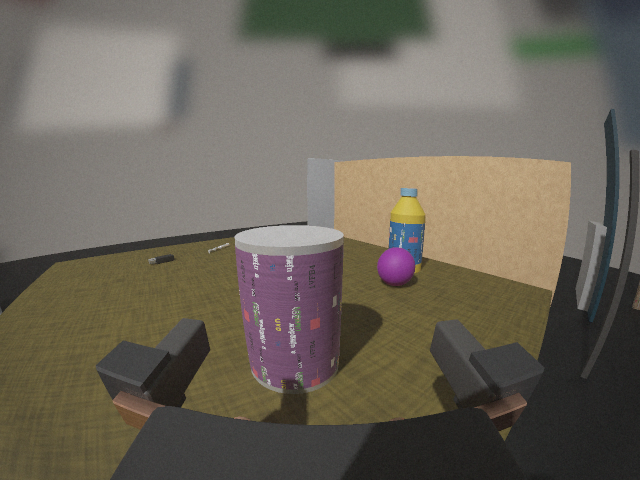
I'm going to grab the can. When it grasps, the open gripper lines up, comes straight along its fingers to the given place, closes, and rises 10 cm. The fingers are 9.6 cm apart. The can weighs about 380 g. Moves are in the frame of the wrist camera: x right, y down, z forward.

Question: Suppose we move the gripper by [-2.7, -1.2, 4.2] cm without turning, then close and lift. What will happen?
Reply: The fingers miss it, and close on air.
